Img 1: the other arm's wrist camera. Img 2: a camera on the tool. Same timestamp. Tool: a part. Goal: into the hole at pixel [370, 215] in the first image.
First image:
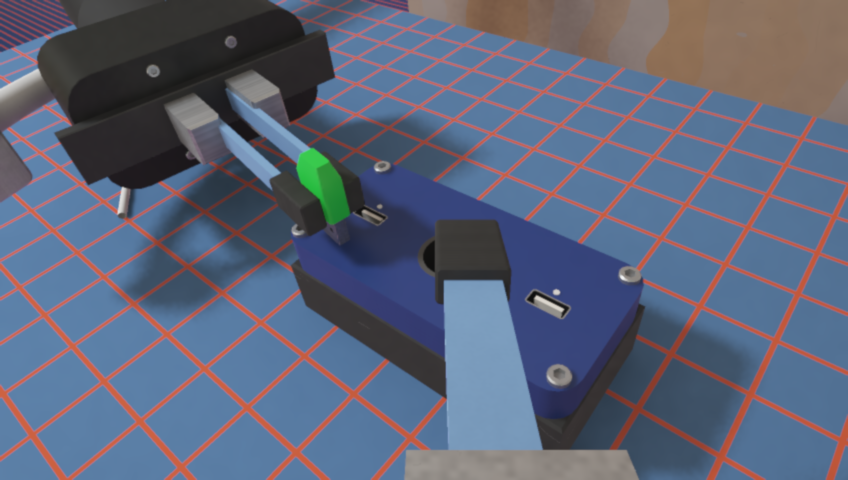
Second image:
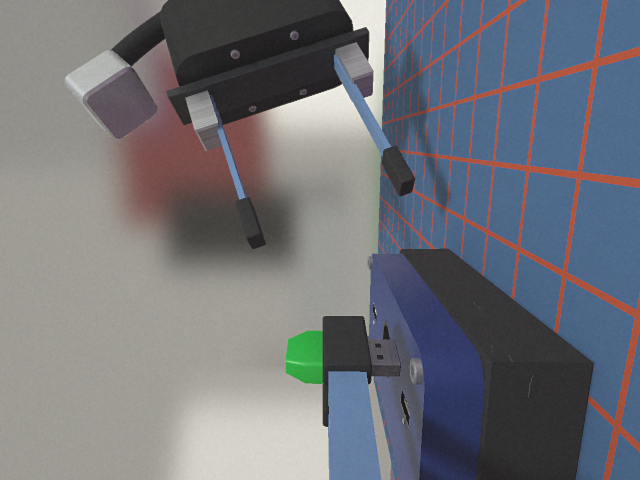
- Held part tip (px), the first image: [336, 234]
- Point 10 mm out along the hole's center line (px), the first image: [365, 194]
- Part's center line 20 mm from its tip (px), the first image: [323, 191]
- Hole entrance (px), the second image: [405, 406]
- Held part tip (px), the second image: [397, 357]
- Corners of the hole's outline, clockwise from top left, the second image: [401, 387], [409, 411], [408, 427], [401, 401]
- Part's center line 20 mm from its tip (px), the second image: [331, 356]
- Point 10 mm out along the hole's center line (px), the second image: [373, 406]
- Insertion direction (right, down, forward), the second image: [1.00, 0.00, -0.01]
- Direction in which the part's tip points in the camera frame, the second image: [1.00, 0.01, -0.01]
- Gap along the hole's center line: 3.2 mm
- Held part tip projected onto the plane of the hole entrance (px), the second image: [407, 357]
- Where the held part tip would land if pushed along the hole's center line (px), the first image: [338, 240]

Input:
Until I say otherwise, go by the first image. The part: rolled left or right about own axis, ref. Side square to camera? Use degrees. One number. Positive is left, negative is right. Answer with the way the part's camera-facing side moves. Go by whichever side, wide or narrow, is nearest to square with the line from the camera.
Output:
-22

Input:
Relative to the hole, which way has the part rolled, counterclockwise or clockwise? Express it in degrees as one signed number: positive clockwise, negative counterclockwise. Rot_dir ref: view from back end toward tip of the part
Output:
12

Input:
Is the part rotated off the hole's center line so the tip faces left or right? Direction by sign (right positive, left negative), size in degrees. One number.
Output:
0

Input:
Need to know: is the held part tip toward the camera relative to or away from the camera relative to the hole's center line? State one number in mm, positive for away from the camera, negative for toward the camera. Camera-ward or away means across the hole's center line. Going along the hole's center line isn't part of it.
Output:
-10.0

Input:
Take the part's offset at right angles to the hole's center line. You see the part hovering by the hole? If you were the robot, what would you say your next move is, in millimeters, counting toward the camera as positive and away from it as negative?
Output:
-10.0 mm

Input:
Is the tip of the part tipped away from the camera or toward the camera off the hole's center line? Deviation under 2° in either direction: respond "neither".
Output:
neither
